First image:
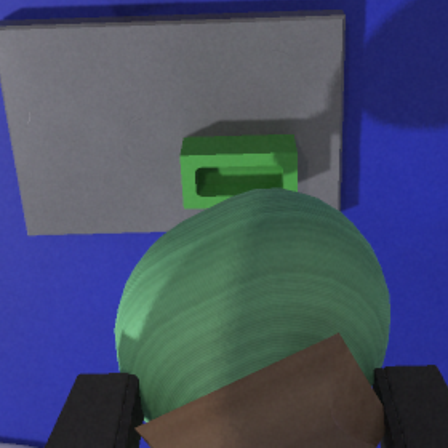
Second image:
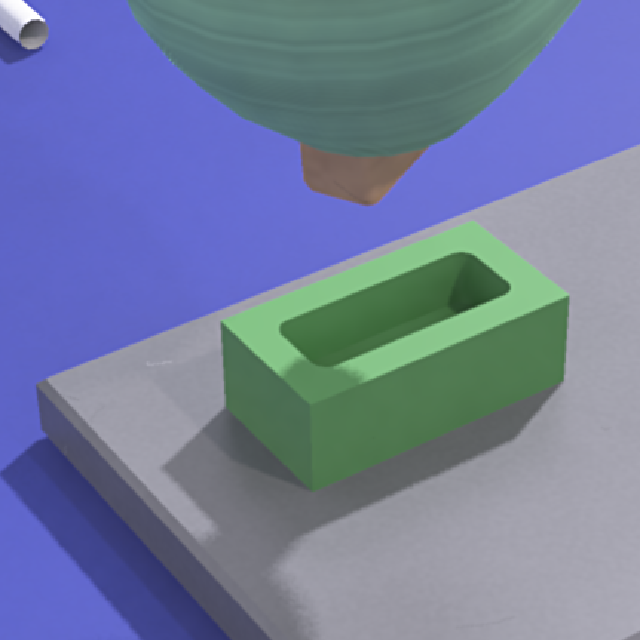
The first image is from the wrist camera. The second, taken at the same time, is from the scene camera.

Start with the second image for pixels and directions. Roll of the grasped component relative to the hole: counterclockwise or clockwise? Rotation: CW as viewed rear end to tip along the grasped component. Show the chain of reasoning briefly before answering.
Across its tip, its midline runs from [362, 128] to [429, 146]
Matched to the hole, that would run from [373, 121] to [418, 154]
So it's rolled about 26° counterclockwise
=> Counterclockwise
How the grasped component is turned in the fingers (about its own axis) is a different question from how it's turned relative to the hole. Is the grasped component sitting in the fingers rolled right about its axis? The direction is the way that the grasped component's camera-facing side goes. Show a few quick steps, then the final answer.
Across its tip, its midline runs from [362, 128] to [429, 146]
Square in the fingers, that would run from [373, 121] to [418, 154]
So it's rolled about 26° right
=> Yes
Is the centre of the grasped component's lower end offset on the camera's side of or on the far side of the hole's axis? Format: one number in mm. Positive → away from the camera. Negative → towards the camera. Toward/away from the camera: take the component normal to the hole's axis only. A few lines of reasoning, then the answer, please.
The second image: tip at [395, 137], hole at [396, 307]
The first image: tip at [239, 224], hole at [239, 181]
Let g be the gap along the axis, d the offset away from the second image's camera, and s the offset to the right in the second image
s ≈ -0.1 mm
In the second image it looks 15.7 mm out along the axis: 0.81 g + 0.59 d = 15.7
In the first image it looks 0.1 mm across the axis (right is positive): -0.54 d - 0.84 s = 0.1
Solving: g = 19.4 mm, d = 0.0 mm
=> 0.0
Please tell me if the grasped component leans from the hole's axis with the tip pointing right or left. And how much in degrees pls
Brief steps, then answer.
Tip at [395, 137]
10 mm back along its center line: [389, 45]
If it were straight, that would be at [396, 42]
The difference has a component of 6.8 px left
At about 11.16 px/mm, that's 6.8 / 11.16 = 0.6 mm
Its rear end leans asin(0.6 / 10) = 3° that way, so its tip points right
=> 3 degrees right
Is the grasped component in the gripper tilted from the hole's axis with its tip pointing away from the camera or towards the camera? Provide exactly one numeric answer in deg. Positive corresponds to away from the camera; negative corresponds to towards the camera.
3
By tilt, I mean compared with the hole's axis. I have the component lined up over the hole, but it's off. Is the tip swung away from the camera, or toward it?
Away from the camera.
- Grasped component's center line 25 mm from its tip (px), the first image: [249, 299]
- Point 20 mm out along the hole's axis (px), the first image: [239, 225]
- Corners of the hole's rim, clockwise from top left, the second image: [271, 326], [465, 248], [518, 289], [321, 371]
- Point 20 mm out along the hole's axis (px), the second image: [396, 133]
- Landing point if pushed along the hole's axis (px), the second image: [395, 308]
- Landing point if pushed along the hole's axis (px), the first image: [240, 181]
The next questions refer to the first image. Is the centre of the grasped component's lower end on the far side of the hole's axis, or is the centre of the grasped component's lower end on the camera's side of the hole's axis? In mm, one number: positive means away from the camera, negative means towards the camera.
-0.1
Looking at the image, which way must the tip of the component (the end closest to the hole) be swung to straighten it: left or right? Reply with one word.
right
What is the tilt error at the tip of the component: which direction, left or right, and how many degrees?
Left, 4°
